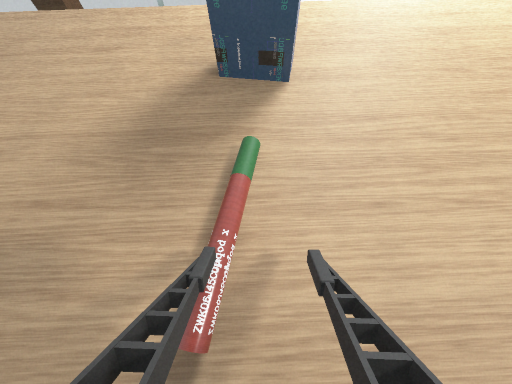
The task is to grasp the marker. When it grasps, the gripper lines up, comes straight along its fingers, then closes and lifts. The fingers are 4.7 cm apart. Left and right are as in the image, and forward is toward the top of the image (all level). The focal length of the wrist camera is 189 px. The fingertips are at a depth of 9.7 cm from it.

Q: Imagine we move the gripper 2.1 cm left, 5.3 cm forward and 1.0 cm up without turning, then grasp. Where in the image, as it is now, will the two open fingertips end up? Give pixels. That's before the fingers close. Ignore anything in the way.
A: [189, 163] and [263, 164]

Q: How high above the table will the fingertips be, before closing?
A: 3.3 cm

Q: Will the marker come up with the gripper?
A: No

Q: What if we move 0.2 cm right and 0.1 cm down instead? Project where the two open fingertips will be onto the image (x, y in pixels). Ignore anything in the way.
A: [220, 253] and [310, 256]

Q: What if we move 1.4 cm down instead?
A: [220, 259] and [301, 261]
